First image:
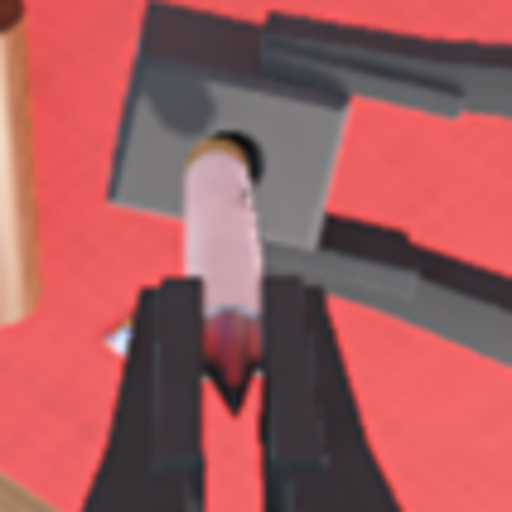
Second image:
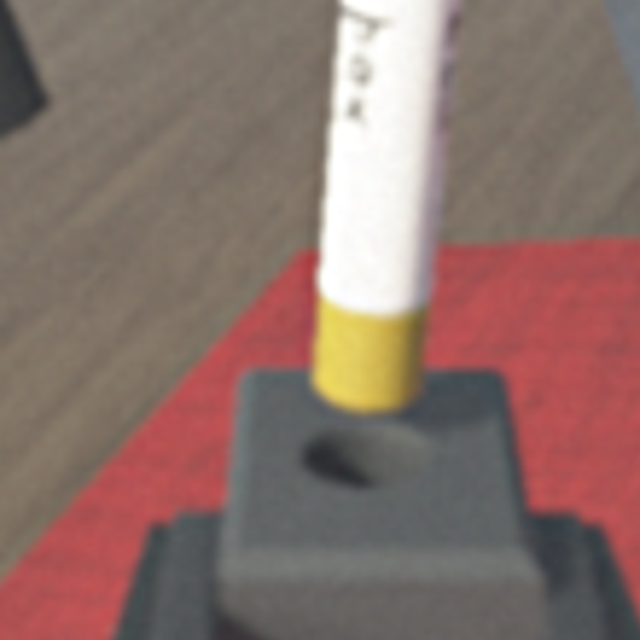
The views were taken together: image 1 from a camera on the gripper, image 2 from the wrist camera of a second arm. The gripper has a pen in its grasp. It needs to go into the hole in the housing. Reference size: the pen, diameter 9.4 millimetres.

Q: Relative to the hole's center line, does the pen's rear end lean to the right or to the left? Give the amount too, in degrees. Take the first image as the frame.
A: 1° right
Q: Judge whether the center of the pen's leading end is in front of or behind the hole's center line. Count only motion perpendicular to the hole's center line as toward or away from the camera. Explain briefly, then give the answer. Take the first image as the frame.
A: The first image: leading end at (215, 166), hole at (229, 162)
The second image: leading end at (367, 392), hole at (365, 454)
Let g be the gap along the axis, d the offset away from the first image's camera, and s the offset to the right in the first image
s ≈ -2.4 mm
In the first image it looks 0.5 mm out along the axis: 0.31 g + 0.95 d + 0.01 s = 0.5
In the second image it looks 5.2 mm out along the axis: 0.87 g - 0.14 d - 0.46 s = 5.2
Solving: g = 4.6 mm, d = -0.9 mm
Answer: in front
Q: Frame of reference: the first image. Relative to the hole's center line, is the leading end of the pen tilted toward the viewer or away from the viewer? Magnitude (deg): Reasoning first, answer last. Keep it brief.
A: Leading end at (215, 166)
50 mm back along its center line: (222, 262)
If it were straight, that would be at (220, 292)
The difference has a component of 29.3 px toward the viewer
At about 7.46 px/mm, that's 29.3 / 7.46 = 3.9 mm
Its rear end leans asin(3.9 / 50) = 4° that way, so its leading end points away from the viewer
Answer: 4° away
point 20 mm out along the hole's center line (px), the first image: (232, 205)
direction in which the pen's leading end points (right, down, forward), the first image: [0.01, -0.08, 1.00]
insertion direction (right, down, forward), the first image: [0.01, -0.16, 0.99]
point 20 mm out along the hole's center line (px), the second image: (366, 241)
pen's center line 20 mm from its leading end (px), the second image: (387, 178)
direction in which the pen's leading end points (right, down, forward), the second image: [-0.08, 0.96, 0.29]
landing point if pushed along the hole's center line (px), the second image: (367, 439)
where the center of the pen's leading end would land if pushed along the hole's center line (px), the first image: (214, 157)
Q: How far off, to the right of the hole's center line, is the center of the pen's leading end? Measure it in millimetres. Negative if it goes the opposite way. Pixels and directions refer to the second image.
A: 0.2
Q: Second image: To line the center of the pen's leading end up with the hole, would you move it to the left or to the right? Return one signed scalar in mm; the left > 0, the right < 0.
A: 0.2
